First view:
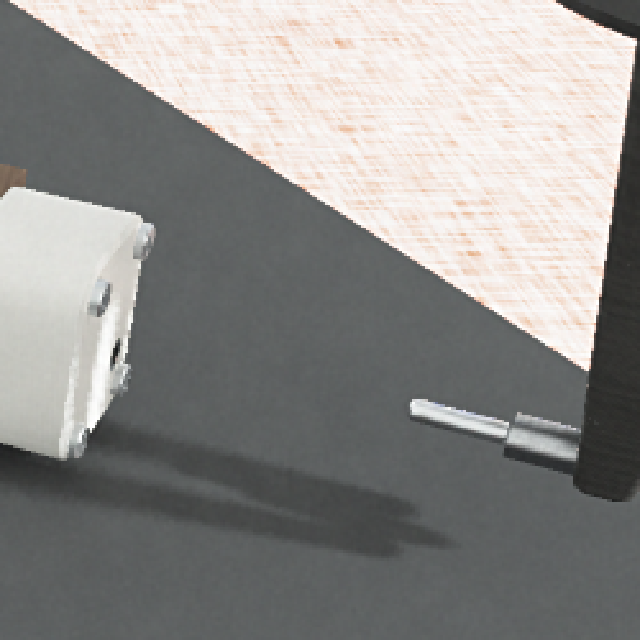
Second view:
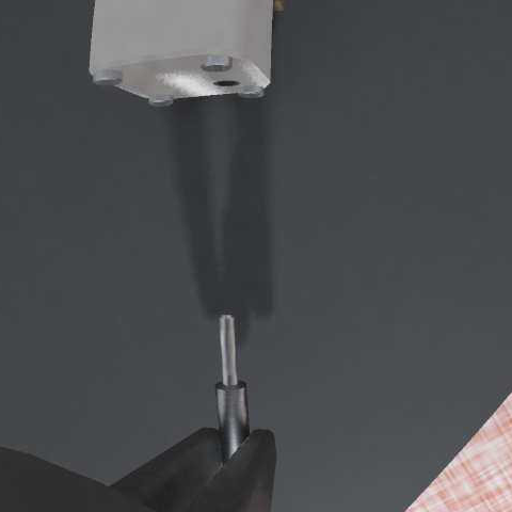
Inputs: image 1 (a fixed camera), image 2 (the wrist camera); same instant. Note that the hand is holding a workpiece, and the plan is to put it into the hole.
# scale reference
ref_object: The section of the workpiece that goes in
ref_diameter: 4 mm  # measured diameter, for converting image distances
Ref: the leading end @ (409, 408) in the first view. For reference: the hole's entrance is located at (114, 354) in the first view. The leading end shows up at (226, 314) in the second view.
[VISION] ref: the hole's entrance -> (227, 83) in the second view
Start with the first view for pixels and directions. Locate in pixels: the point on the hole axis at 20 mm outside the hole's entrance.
(214, 380)
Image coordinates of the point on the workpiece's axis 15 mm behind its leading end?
(493, 430)
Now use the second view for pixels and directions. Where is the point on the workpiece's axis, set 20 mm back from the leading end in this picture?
(231, 392)
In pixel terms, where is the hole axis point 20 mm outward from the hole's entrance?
(226, 163)
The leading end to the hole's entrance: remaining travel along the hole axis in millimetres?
56.0 mm
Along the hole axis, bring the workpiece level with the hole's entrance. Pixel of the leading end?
(222, 79)
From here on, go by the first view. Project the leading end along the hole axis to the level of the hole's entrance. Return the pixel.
(118, 334)
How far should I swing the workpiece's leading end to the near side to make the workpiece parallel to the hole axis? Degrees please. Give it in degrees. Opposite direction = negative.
1.5
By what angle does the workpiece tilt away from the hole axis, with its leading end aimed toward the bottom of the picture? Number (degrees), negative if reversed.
-0.5
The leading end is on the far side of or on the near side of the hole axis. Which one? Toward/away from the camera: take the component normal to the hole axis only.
near side
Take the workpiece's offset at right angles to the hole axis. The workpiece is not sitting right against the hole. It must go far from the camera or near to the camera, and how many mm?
Far from the camera, by 2.0 mm.
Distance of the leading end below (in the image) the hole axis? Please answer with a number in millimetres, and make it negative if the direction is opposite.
-3.8
